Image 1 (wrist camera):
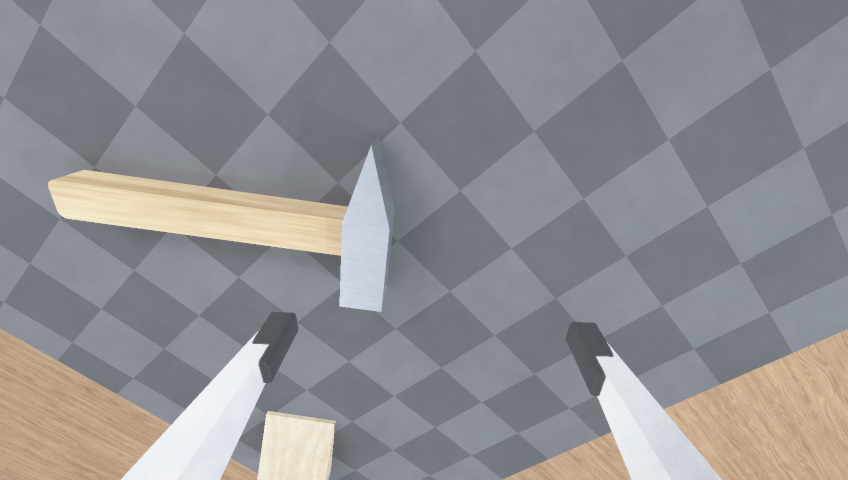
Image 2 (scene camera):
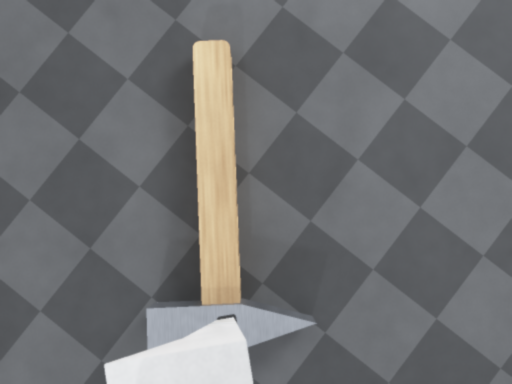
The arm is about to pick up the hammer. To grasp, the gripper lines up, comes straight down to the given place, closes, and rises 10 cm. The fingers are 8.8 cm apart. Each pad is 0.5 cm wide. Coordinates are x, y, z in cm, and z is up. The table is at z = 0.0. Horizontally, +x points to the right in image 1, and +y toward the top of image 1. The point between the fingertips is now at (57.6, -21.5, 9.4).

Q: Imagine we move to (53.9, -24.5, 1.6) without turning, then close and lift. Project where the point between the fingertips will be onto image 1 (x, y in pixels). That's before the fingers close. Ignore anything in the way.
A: (366, 272)

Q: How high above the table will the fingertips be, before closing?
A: 1.6 cm

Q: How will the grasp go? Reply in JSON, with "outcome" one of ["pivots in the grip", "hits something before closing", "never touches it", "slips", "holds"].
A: {"outcome": "holds"}

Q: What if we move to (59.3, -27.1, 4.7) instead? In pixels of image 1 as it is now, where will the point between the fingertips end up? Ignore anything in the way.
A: (463, 350)

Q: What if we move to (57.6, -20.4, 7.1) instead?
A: (432, 262)

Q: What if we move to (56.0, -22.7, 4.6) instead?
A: (398, 276)

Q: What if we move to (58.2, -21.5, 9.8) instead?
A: (447, 335)

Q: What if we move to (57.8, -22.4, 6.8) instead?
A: (436, 300)

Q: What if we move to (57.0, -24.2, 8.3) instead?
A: (415, 362)

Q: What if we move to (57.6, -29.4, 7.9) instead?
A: (430, 436)
